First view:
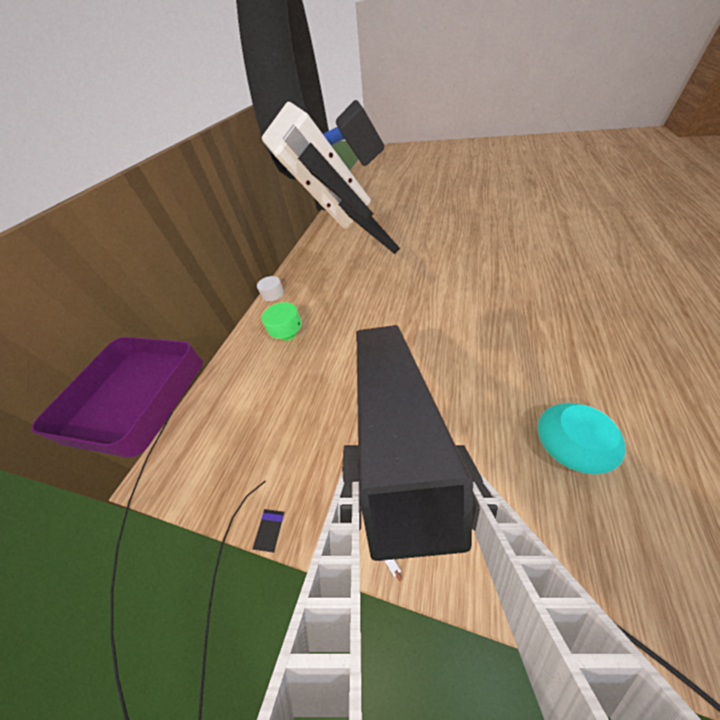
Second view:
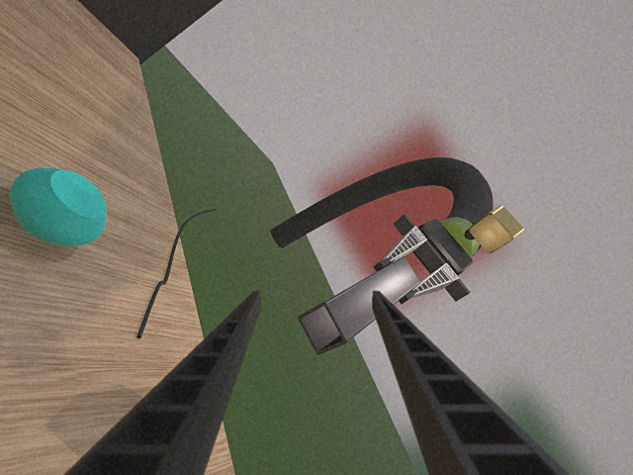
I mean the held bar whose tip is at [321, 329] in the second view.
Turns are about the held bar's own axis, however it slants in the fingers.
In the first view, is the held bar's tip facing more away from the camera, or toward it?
Away
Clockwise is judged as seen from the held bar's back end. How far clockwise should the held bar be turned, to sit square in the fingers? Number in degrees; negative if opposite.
8
